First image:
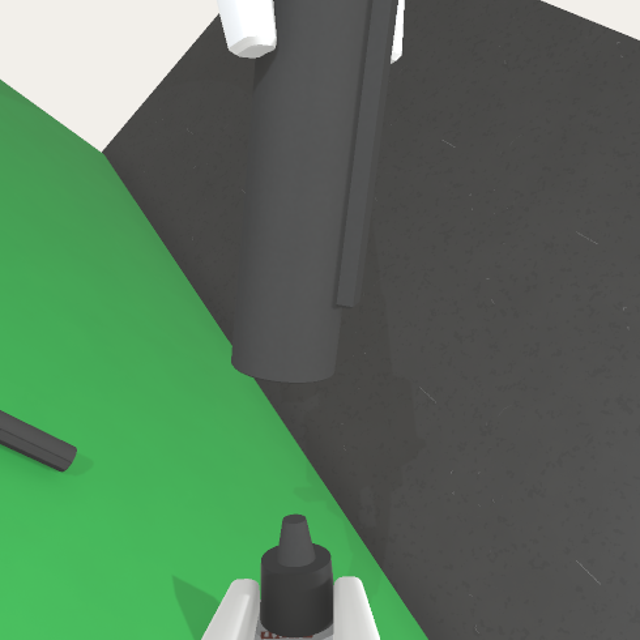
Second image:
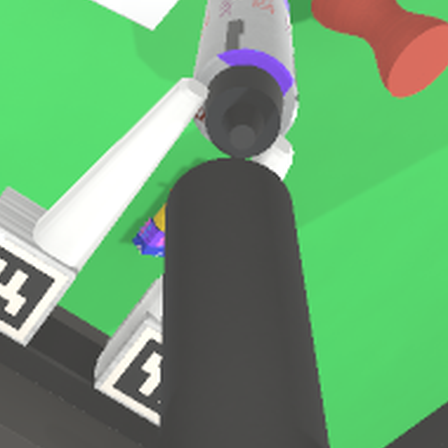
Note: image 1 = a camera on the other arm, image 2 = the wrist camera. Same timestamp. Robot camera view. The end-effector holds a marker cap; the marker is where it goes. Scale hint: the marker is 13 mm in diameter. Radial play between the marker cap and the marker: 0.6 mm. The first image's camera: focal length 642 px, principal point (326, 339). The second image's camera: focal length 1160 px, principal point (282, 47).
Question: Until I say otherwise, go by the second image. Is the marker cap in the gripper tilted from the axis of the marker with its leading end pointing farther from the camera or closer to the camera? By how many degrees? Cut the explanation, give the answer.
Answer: 10 deg closer
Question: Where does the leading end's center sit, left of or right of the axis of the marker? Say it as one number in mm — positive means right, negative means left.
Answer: -1.3
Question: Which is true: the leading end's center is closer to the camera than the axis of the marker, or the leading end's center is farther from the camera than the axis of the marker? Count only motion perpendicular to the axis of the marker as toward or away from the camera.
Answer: farther
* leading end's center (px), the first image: (283, 367)
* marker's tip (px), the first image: (294, 518)
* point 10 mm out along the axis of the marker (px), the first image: (291, 460)
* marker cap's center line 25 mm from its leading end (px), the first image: (299, 207)
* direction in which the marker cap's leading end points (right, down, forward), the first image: [-0.11, 0.96, 0.25]
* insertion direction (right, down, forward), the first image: [0.03, 0.99, 0.13]
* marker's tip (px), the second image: (242, 137)
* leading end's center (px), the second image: (229, 211)
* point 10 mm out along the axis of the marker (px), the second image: (241, 161)
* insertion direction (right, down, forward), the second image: [-0.02, -0.26, 0.97]
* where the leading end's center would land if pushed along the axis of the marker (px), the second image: (233, 142)
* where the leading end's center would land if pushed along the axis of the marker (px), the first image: (289, 522)
